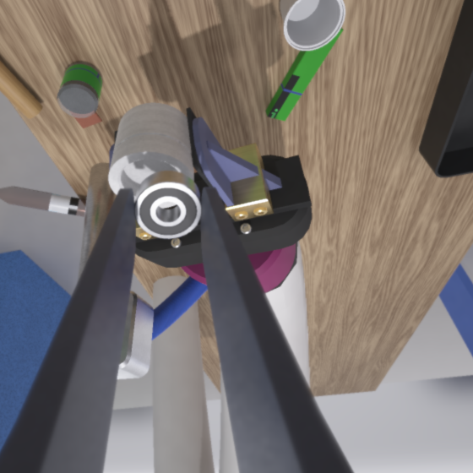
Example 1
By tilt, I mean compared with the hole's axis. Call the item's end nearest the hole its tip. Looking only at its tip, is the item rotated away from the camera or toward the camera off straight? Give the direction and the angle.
Away from the camera, 19°
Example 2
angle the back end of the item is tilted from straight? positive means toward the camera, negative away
+19°
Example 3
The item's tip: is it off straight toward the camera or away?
Away, by 19°.
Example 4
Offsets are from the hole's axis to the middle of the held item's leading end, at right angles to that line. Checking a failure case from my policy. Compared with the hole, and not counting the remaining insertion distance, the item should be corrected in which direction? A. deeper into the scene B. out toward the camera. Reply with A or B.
A
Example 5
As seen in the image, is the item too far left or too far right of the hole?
Too far right
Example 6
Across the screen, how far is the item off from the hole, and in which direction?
5 mm to the right
